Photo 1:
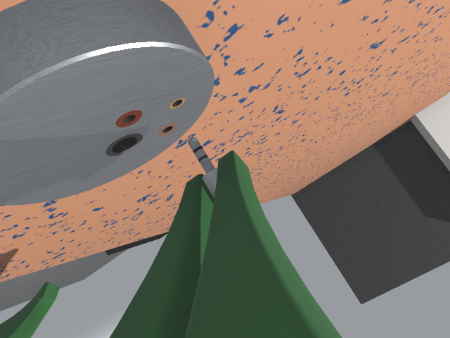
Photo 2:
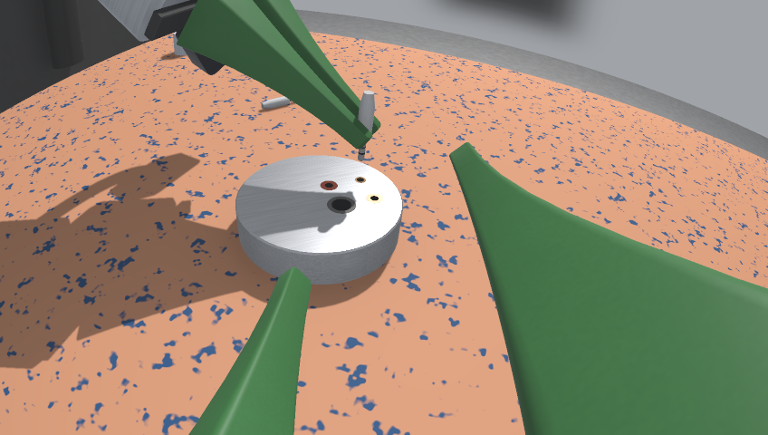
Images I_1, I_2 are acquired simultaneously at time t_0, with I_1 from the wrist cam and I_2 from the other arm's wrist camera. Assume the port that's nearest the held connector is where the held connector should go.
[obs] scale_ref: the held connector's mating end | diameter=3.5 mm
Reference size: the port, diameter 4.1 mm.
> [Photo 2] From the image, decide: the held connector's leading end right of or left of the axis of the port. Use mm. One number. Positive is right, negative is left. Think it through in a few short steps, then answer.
Tip at [360, 160], port at [360, 179]
Gap along the axis ≈ 13.8 mm
Pushed straight in, it lands at [358, 181]
Its miss has a component of 1.4 px left
Scale that way ≈ 1.83 px/mm
Offset = 1.4 / 1.83 = 0.8 mm
Final answer: -0.8
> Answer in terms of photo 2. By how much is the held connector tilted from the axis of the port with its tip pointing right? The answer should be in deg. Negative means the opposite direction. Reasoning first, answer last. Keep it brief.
Tip at [360, 160]
30 mm back along its center line: [367, 108]
If it were straight, that would be at [365, 107]
The difference has a component of 1.5 px right
At about 2.03 px/mm, that's 1.5 / 2.03 = 0.7 mm
Its tail end leans asin(0.7 / 30) = 1° that way, so its tip points left
Final answer: -1
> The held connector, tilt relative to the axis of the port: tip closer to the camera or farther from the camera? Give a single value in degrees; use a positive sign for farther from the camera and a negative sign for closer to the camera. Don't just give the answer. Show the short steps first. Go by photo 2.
If it were straight, the held connector would be seen about 60° from end-on
It's seen about 59° from end-on
Its tail end leans 60 - 59 = 1° closer to the camera, so its tip points farther from the camera
Final answer: 1
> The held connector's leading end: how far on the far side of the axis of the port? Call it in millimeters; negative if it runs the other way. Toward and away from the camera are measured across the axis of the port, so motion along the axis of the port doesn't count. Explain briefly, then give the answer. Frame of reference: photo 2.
Photo 2: tip at [360, 160], port at [360, 179]
Photo 1: tip at [191, 139], port at [177, 103]
Let g be the gap along the axis, d the offset away from photo 2's camera, and s the offset to the right in photo 2
s ≈ -0.7 mm
In photo 2 it looks 10.5 mm out along the axis: 0.84 g + 0.54 d = 10.5
In photo 1 it looks 12.9 mm out along the axis: 0.91 g - 0.25 d + 0.34 s = 12.9
Solving: g = 13.9 mm, d = -2.1 mm
Final answer: -2.1
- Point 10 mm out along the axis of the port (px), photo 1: [191, 126]
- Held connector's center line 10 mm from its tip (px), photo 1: [205, 163]
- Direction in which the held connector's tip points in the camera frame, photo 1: [-0.52, -0.84, 0.18]
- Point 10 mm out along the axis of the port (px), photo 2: [361, 164]
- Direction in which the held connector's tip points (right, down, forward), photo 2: [-0.13, 0.78, 0.61]
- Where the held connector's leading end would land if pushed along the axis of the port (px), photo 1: [172, 107]
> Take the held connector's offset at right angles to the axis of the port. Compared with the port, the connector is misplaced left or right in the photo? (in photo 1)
Left
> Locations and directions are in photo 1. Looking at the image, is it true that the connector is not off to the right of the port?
Yes
